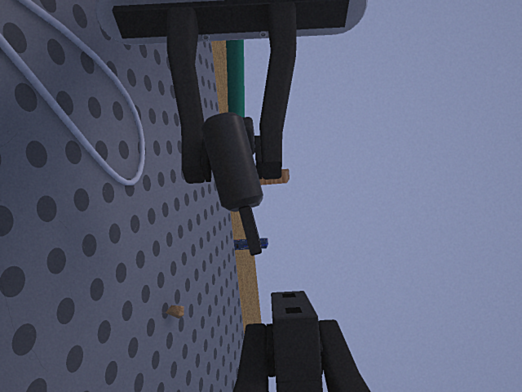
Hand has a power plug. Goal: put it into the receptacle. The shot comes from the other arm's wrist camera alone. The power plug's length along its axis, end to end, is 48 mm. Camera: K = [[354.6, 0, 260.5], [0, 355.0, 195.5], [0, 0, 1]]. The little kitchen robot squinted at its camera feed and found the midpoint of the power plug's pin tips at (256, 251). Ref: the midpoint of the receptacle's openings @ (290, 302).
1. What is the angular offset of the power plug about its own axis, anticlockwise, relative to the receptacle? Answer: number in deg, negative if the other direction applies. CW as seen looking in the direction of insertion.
1
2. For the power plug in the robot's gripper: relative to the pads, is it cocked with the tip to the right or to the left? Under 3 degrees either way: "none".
right
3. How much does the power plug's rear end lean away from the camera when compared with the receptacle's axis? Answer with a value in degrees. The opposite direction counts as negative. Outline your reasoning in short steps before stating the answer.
If it were straight, the power plug would be seen about 85° from end-on
It's seen about 85° from end-on
Its rear end leans 85 - 85 = 0°
=> 0
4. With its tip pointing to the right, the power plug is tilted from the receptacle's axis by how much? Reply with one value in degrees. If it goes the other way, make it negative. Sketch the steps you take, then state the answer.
Tip at (256, 251)
30 mm back along its center line: (236, 173)
If it were straight, that would be at (252, 171)
The difference has a component of 16.2 px to the left
At about 2.64 px/mm, that's 16.2 / 2.64 = 6.1 mm
Its rear end leans asin(6.1 / 30) = 12° that way, so its tip points to the right
=> 12
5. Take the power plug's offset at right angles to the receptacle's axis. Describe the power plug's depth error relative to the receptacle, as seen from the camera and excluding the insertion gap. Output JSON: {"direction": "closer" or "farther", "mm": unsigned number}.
{"direction": "farther", "mm": 9.5}
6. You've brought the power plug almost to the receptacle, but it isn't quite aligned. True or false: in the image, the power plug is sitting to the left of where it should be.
True
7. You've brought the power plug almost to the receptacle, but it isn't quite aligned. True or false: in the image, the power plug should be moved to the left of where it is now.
False
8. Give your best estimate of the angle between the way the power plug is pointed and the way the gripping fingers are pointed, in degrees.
34
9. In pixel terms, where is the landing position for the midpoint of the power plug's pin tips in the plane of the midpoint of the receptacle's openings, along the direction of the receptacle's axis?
(259, 297)
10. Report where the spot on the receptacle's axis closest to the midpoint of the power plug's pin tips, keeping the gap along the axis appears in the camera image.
(287, 251)
